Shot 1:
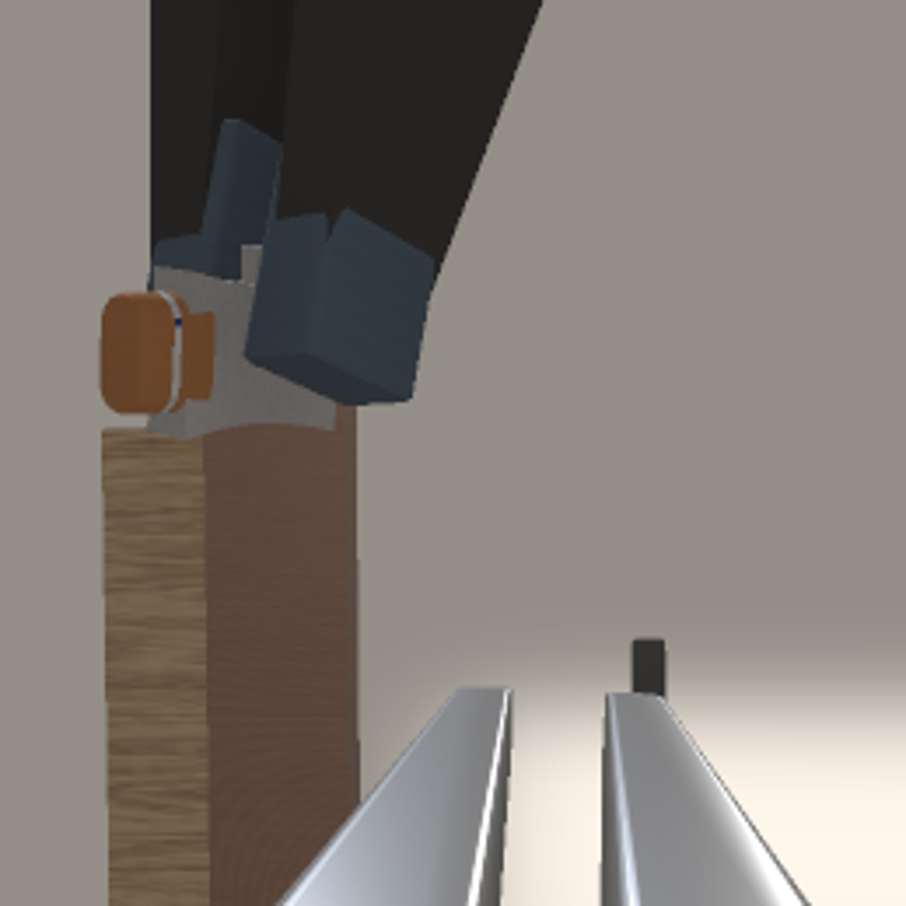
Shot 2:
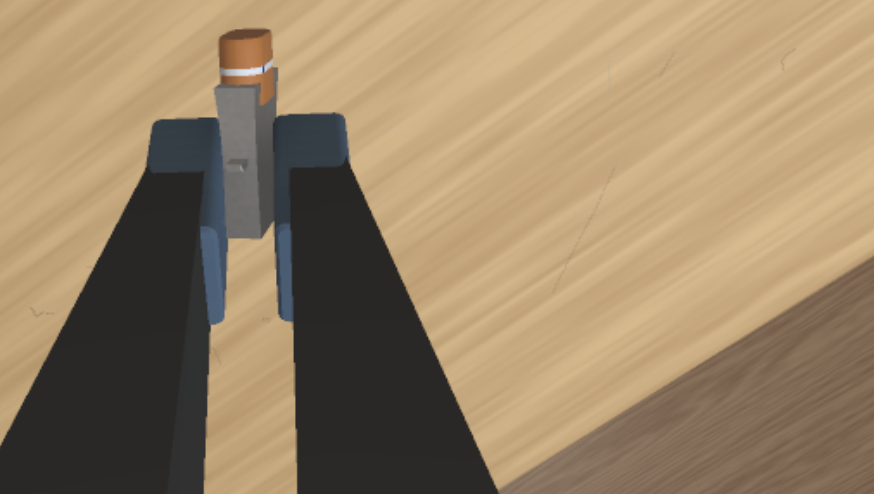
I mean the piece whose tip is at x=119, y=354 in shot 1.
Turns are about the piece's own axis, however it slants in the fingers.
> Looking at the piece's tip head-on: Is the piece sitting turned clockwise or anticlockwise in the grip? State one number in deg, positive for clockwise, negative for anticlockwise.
11
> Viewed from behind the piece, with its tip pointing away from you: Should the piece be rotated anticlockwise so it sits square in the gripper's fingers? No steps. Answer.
No
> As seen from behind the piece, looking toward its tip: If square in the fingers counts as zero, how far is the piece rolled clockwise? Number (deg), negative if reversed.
-11
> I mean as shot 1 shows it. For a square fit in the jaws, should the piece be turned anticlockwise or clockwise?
Anticlockwise
